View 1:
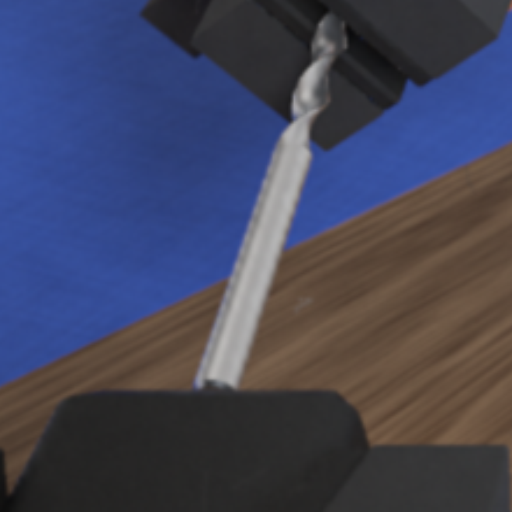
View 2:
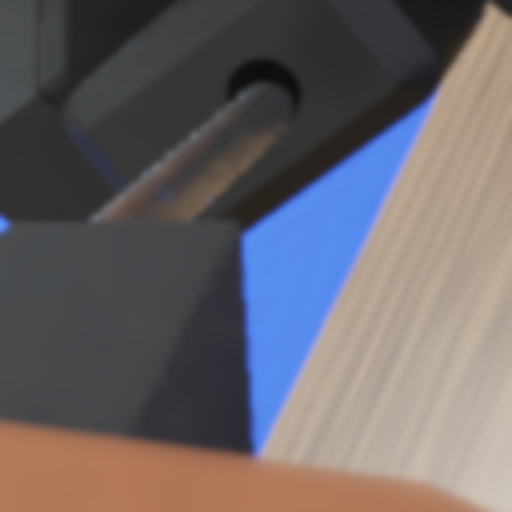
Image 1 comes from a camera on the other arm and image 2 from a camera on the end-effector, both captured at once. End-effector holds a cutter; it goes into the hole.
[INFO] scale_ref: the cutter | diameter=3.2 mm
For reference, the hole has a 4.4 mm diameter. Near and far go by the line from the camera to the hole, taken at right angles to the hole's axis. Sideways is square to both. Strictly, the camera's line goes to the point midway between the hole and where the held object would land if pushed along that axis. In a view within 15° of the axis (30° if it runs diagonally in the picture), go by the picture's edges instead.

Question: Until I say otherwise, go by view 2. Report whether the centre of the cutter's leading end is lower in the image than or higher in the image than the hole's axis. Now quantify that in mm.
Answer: higher, 0.3 mm
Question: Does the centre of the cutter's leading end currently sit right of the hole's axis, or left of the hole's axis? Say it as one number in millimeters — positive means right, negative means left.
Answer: 1.3
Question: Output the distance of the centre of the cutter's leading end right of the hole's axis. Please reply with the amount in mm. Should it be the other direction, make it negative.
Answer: 1.3
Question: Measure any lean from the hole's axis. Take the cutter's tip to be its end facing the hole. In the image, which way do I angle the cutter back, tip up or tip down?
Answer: Tip up
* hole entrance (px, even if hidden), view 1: (213, 430)
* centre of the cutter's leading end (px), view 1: (213, 395)
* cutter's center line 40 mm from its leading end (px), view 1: (329, 45)
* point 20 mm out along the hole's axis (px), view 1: (293, 232)
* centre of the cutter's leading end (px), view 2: (268, 109)
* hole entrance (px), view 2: (263, 94)
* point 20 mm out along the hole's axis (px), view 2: (142, 233)
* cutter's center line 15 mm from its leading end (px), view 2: (175, 191)
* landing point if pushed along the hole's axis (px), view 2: (285, 88)
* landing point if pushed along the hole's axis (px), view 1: (197, 434)
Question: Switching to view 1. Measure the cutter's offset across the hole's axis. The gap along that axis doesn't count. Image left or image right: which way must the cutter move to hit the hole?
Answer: Image right
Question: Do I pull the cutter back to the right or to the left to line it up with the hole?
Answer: right
